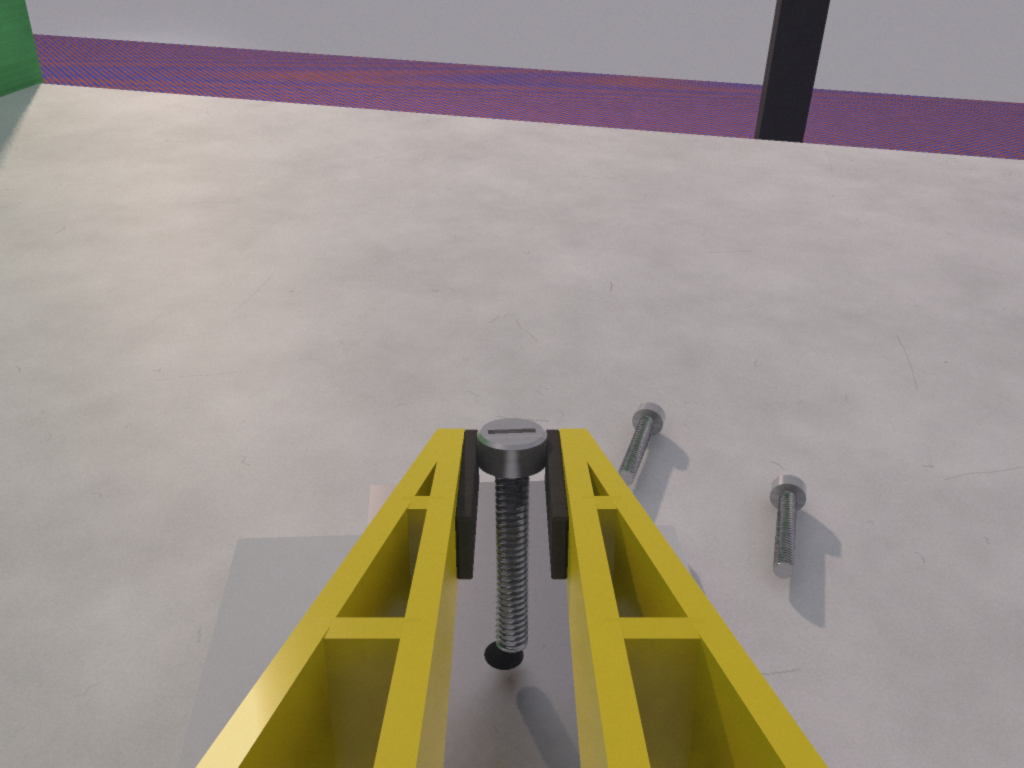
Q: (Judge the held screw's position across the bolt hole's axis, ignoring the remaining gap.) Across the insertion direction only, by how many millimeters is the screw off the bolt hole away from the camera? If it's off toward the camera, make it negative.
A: -1.3 mm
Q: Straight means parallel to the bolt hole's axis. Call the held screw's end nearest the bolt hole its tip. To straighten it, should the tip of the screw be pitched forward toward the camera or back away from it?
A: The tip should be pitched back away from the camera.
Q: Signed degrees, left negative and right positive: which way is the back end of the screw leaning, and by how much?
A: -2°
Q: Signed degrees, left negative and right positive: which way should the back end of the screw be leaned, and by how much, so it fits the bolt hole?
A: +2°
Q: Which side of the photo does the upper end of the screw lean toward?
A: The left.
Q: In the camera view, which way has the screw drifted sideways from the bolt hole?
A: To the right
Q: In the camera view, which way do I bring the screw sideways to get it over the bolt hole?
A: To the left
